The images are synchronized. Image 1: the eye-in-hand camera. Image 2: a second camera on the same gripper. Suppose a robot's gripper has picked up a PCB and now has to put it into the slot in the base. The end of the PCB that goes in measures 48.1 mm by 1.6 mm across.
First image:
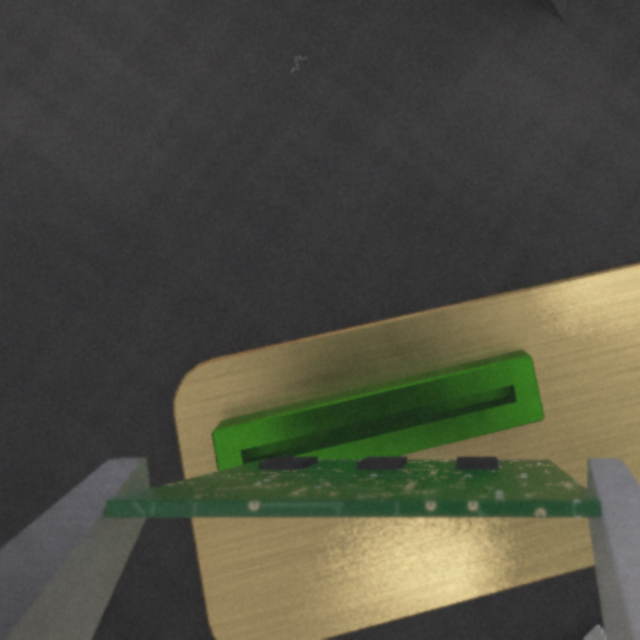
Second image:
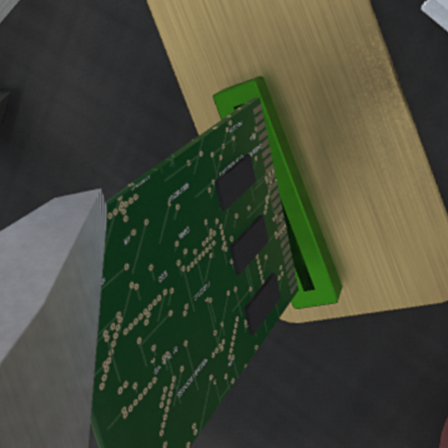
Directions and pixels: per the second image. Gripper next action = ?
Tilt the PCB's tail end 10.7° right and 8.2° up in the image, pivoting on its leading end. Twist it 12.5° counterclockwise, as seen from its tail end. Move the PCB 3.2 mm left and 4.8 mm down in the image. Then slide it straight in.
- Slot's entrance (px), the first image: (381, 425)
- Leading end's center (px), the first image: (405, 464)
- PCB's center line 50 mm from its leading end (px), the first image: (368, 495)
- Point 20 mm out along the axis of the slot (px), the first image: (380, 457)
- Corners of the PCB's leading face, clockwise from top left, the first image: (265, 459), (546, 459), (546, 469), (264, 469)
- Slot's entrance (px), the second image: (274, 198)
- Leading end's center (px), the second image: (277, 197)
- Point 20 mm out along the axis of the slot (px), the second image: (249, 233)
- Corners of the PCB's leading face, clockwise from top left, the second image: (254, 99), (260, 98), (298, 287), (292, 286)
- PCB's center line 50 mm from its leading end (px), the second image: (139, 343)
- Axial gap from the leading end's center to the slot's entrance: 9.9 mm
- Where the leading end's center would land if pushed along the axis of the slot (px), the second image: (288, 182)
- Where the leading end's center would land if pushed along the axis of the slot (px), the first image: (404, 448)
